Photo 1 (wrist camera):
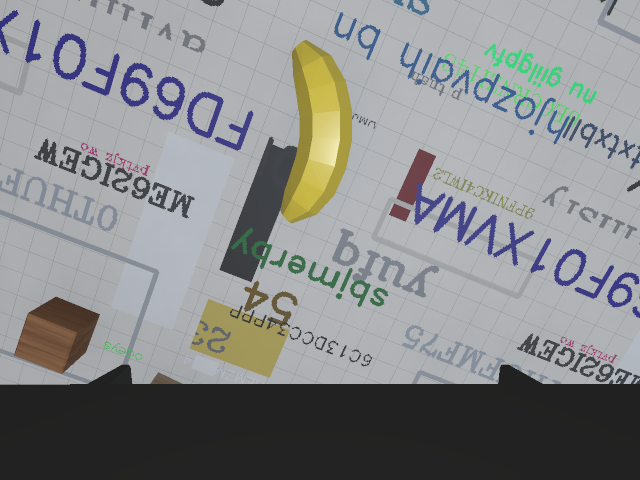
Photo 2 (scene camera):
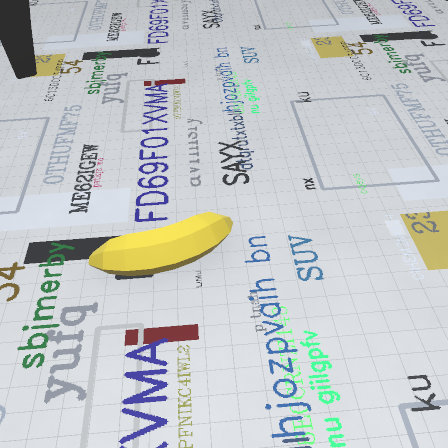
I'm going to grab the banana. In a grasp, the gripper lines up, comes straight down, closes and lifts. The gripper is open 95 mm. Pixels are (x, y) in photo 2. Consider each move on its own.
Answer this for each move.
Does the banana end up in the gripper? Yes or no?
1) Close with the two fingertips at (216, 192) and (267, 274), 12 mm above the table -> No
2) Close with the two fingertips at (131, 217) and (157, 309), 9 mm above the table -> Yes
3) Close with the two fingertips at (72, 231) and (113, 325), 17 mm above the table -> No
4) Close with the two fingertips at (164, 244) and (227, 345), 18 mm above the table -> No
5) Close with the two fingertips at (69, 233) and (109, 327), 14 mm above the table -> No
